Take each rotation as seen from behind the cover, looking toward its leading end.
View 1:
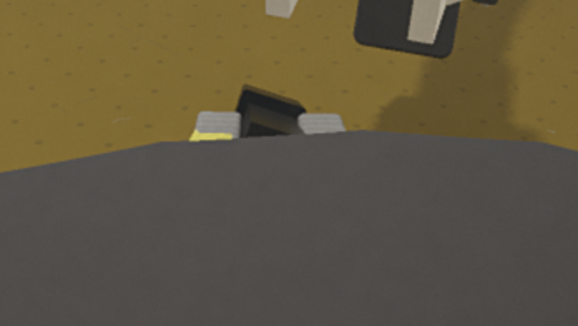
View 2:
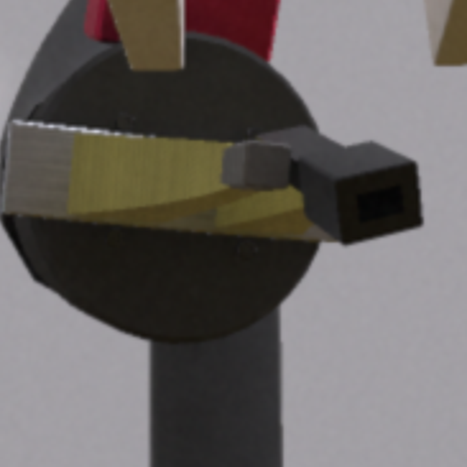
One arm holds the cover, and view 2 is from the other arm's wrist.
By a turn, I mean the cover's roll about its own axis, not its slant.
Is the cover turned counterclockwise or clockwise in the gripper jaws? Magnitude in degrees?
Clockwise, 16.9°
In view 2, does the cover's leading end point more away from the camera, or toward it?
Toward
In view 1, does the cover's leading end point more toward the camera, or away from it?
Away
